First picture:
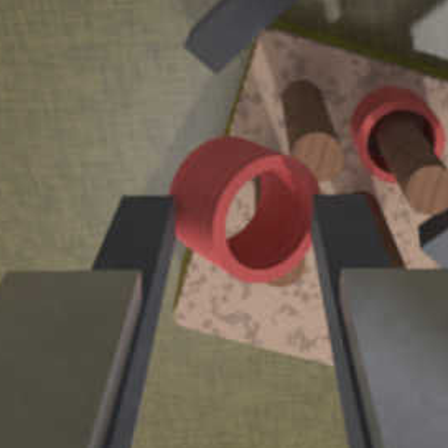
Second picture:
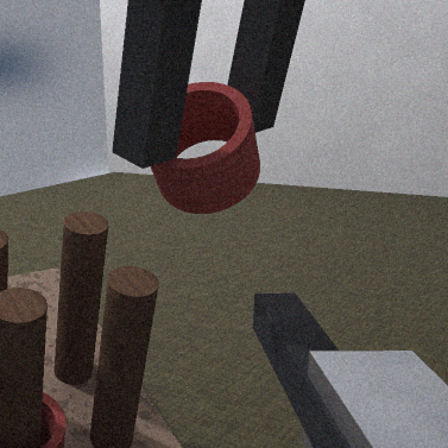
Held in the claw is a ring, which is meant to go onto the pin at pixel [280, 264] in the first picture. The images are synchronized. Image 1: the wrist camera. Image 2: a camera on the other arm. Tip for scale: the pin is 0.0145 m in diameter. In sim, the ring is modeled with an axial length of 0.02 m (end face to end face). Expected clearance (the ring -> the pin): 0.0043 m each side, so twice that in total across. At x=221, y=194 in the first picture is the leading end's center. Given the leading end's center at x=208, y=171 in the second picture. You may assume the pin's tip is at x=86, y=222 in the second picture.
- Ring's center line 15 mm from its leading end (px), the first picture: x=256, y=213
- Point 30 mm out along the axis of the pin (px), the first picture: x=285, y=318
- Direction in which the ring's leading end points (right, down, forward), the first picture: [-0.56, -0.20, 0.80]
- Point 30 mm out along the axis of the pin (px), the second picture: x=93, y=135
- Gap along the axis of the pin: 27.7 mm
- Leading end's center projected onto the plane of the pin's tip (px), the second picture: x=192, y=253
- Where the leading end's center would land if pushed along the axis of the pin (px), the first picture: x=225, y=158
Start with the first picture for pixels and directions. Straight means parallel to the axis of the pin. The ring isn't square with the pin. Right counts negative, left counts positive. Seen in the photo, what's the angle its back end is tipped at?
-33.5°
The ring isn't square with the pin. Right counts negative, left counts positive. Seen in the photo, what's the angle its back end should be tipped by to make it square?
33.5°
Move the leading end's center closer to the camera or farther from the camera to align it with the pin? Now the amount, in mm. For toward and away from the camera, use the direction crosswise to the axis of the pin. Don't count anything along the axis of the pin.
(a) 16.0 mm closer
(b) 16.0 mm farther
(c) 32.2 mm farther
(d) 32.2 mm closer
c
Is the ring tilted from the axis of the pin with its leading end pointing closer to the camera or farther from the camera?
Farther
